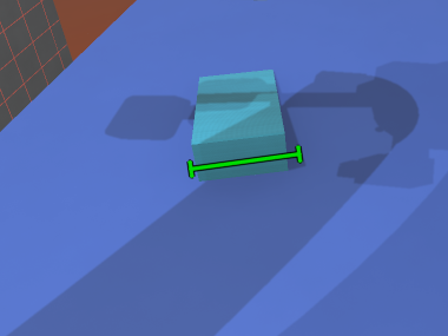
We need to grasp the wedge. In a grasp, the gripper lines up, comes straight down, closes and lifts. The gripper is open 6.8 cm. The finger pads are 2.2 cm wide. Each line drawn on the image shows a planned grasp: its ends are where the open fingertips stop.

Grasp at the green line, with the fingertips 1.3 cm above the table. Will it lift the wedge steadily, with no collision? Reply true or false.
true
